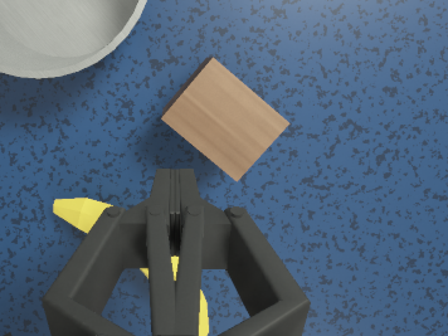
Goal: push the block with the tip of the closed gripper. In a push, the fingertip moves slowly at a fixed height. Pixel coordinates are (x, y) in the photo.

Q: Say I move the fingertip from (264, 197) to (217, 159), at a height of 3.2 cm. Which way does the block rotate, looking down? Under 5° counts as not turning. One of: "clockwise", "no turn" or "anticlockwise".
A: clockwise
